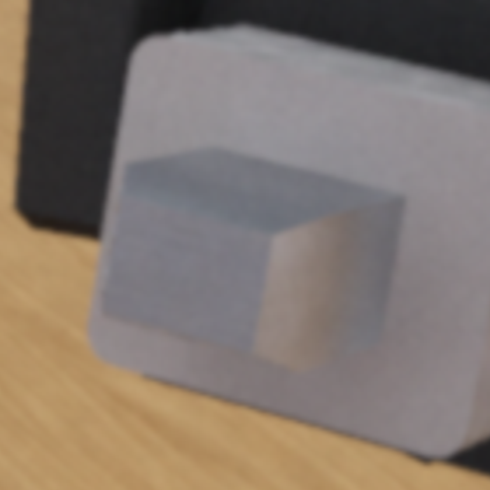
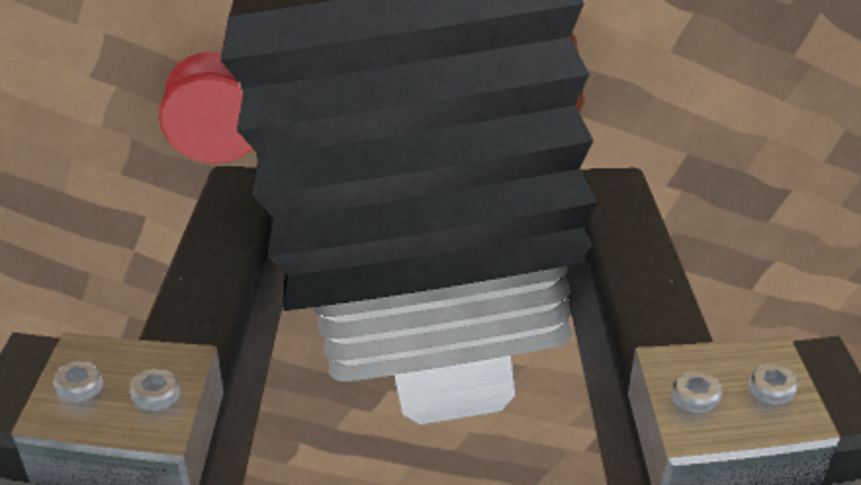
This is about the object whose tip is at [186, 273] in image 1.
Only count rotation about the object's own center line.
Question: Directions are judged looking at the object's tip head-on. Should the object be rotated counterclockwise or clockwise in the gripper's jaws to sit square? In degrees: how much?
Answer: counterclockwise, 6°
